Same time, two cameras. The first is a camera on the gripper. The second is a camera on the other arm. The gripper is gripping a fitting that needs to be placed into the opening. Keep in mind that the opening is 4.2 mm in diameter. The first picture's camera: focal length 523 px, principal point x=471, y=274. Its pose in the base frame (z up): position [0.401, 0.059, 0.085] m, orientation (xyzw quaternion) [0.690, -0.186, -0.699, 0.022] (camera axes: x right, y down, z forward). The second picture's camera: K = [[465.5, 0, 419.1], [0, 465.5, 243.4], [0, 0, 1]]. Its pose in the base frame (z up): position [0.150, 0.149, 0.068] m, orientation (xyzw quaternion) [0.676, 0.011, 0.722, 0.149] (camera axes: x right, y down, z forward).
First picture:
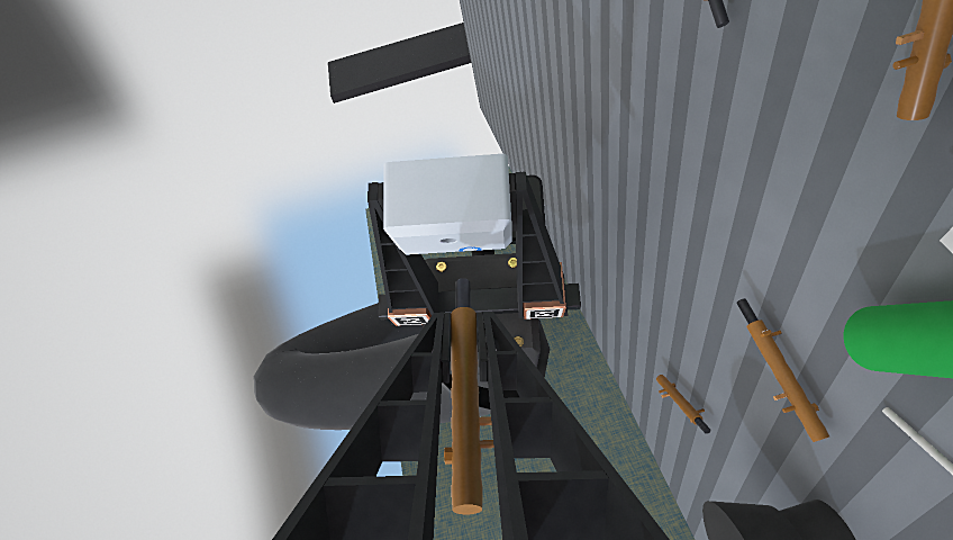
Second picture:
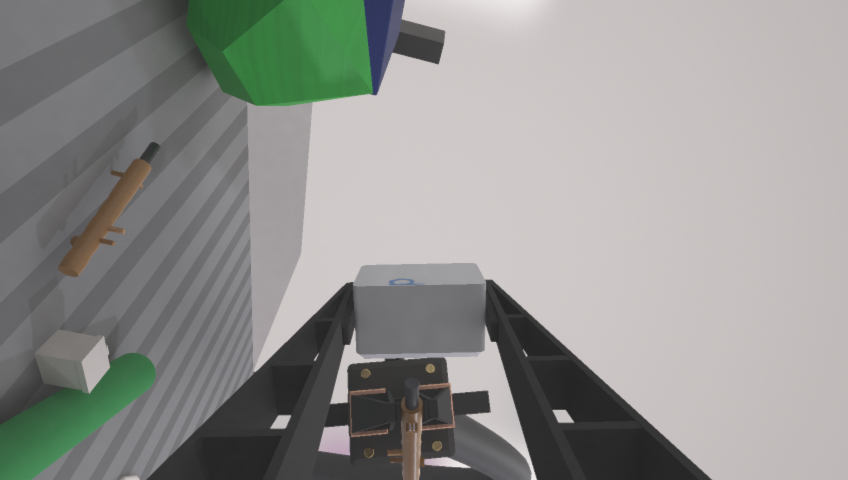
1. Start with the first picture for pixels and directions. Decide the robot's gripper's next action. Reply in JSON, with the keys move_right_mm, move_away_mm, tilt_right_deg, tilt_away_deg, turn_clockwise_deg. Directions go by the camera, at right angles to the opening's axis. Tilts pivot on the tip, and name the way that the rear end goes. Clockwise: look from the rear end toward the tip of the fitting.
{"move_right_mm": -3.4, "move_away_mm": -3.4, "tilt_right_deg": 1, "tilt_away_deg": 29, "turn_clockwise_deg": 0}
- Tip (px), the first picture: x=462, y=283
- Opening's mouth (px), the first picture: x=448, y=241
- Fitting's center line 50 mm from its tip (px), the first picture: x=466, y=472
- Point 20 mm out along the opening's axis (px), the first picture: x=451, y=316
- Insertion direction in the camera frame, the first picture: [-0.04, -0.97, 0.23]
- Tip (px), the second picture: x=412, y=383
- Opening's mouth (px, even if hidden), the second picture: x=422, y=340
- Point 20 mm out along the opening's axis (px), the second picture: x=423, y=406
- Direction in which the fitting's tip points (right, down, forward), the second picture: [0.02, -0.76, -0.64]
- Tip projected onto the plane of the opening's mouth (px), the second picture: x=411, y=346
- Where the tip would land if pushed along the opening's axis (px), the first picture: x=461, y=244

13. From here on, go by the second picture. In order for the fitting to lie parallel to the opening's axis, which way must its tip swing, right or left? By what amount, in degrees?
Left, 2°
